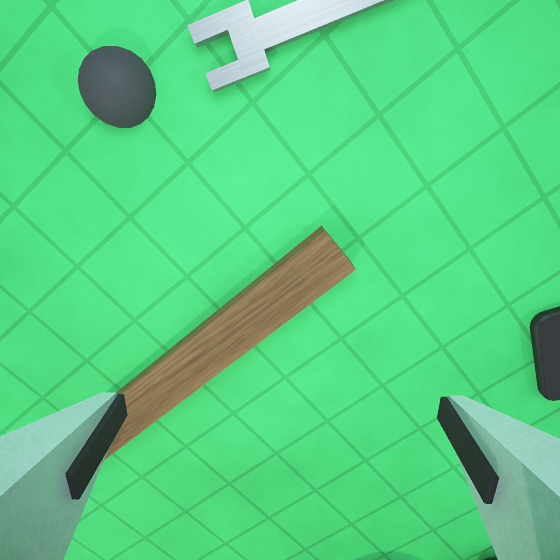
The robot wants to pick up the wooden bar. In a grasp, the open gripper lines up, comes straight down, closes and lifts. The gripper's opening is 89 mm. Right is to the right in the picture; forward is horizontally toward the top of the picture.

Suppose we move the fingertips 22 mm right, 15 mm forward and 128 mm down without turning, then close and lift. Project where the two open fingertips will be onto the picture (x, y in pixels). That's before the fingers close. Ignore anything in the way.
(245, 242) and (395, 243)

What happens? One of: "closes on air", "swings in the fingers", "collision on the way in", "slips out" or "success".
slips out

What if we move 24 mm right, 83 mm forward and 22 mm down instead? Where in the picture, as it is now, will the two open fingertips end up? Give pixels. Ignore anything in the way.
(204, 90) and (542, 91)
